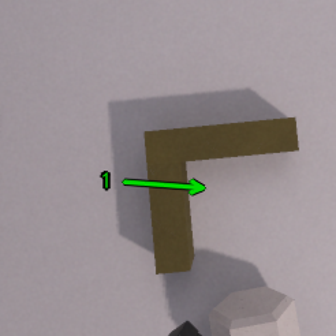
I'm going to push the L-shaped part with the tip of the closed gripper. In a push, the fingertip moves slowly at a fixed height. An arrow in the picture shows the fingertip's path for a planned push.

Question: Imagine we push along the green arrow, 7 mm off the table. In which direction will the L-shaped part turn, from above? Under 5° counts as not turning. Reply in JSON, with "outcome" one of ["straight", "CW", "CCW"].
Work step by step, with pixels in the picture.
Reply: The push goes from (124, 181) to (202, 187).
In the picture, it goes mostly right.
The center of mass is at (201, 170).
The push's line passes below the center of mass.
Pushing right, below the center of mass, turns it counterclockwise.
Answer: {"outcome": "CCW"}
